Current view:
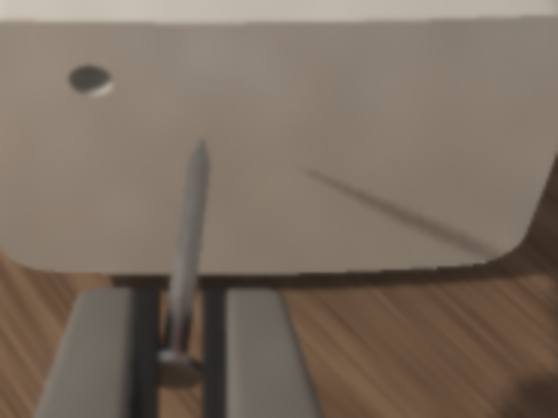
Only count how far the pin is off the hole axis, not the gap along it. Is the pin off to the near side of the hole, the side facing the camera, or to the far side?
far
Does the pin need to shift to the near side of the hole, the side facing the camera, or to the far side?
near
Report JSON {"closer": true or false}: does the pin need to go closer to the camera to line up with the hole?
{"closer": true}
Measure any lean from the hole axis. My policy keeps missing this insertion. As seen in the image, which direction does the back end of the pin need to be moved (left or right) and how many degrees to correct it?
Right, 6 degrees
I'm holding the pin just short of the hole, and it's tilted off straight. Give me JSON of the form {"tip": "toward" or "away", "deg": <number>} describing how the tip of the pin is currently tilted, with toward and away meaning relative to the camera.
{"tip": "away", "deg": 2}
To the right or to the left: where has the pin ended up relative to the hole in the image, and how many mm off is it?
To the right, 12.6 mm
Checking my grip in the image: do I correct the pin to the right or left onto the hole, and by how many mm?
Left, 12.6 mm
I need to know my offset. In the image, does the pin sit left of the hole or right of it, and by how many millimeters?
Right of it, 12.6 mm
